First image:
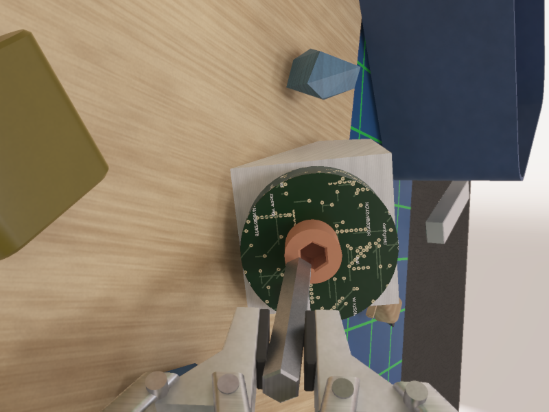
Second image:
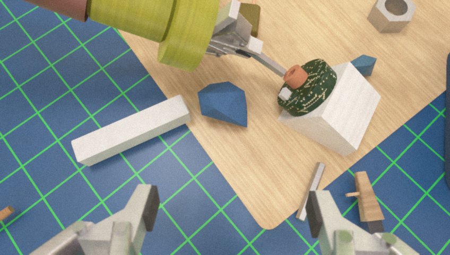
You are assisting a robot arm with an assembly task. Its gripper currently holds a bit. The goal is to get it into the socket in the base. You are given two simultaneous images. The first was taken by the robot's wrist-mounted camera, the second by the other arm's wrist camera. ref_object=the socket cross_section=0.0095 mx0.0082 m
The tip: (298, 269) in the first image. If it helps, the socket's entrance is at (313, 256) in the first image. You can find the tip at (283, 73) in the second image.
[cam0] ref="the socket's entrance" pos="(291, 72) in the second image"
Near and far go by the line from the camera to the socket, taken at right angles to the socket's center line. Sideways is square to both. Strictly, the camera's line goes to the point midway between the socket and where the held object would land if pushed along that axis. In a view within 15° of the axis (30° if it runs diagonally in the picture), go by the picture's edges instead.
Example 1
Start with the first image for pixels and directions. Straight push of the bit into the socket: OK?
No. Tilt the bit's tail end 5° right and 6° closer to the camera, pivoting on its tip. Roll it 7° counterclockwise, as seen from its tail end. Shift the bit 5.0 mm right and 2.7 mm closer to the camera. Then push it straight in.
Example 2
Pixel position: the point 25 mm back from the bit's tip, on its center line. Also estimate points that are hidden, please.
(292, 310)
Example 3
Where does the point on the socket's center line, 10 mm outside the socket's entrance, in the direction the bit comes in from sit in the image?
(314, 267)
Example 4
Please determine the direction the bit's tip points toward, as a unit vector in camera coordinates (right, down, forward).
[0.12, -0.34, 0.93]
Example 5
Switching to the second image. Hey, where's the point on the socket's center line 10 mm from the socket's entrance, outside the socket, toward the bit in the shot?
(283, 65)
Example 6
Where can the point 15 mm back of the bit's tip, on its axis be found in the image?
(271, 64)
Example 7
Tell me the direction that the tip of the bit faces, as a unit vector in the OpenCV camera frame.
[0.83, 0.49, 0.29]
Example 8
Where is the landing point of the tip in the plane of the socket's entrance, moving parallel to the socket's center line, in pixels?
(286, 75)
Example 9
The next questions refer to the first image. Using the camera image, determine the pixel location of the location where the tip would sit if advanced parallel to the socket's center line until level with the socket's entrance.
(298, 265)
